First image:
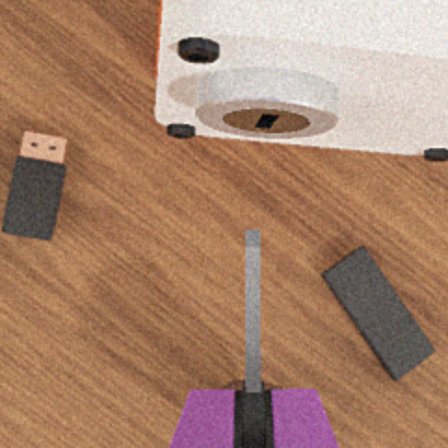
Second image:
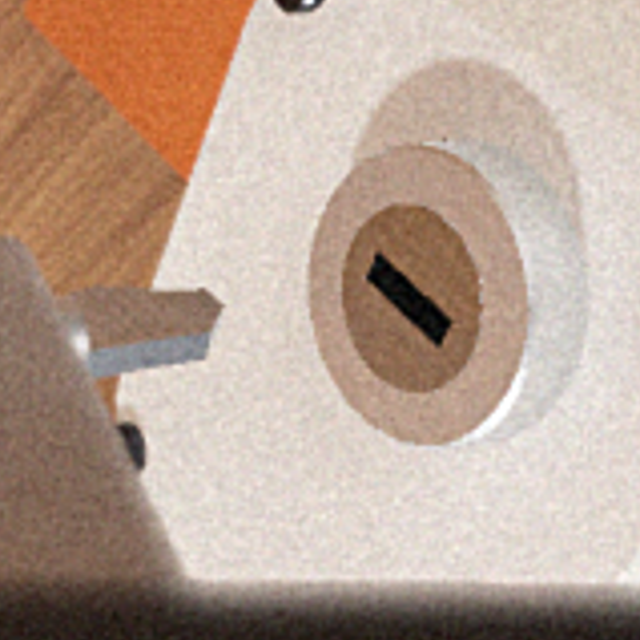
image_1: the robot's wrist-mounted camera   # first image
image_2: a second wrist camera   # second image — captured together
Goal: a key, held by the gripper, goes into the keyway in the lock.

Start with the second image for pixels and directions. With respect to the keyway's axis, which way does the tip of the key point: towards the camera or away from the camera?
towards
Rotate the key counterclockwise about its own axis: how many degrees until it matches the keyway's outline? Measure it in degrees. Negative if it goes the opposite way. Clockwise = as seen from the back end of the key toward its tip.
-9
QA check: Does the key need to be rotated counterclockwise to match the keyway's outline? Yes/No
No
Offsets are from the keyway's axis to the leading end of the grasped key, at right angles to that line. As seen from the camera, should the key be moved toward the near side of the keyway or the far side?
far
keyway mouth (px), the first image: (266, 121)
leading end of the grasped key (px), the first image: (252, 230)
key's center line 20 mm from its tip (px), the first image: (253, 352)
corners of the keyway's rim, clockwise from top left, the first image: (262, 112), (279, 114), (269, 128), (254, 127)
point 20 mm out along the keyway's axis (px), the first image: (260, 239)
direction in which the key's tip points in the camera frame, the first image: [-0.01, -1.00, 0.07]
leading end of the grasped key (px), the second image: (212, 310)
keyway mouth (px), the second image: (408, 298)
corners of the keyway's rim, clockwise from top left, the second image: (378, 250), (454, 320), (439, 349), (365, 278)
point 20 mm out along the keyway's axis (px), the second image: (191, 327)
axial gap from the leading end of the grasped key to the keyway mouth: 19 mm
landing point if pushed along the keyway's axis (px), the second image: (414, 284)
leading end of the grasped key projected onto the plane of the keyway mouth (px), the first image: (258, 120)
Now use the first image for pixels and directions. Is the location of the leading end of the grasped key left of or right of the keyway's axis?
left
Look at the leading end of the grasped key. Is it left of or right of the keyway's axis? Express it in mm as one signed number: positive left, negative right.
1
